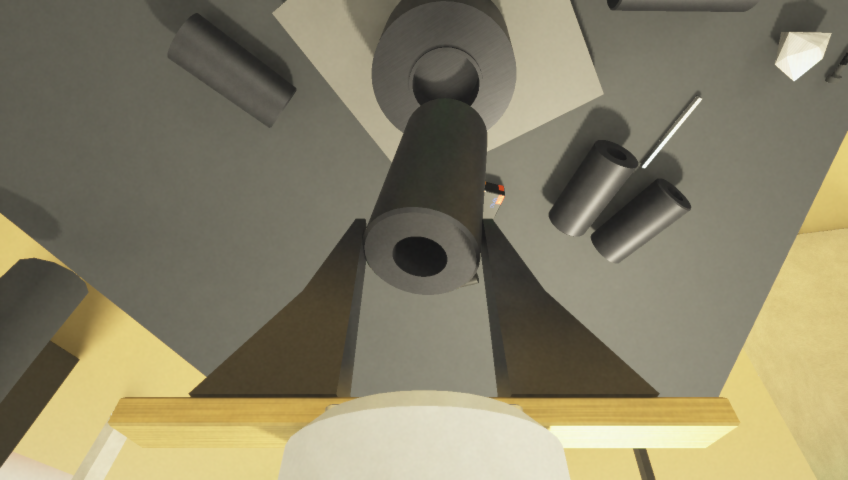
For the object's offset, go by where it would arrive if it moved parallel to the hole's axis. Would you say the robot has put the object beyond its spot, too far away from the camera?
No
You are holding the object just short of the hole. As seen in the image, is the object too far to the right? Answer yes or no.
Yes
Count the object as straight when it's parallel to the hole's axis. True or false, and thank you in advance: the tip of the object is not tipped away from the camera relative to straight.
False
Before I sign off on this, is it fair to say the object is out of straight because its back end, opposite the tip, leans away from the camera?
No
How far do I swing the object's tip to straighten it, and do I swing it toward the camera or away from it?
2°, toward the camera
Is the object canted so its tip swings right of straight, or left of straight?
Right
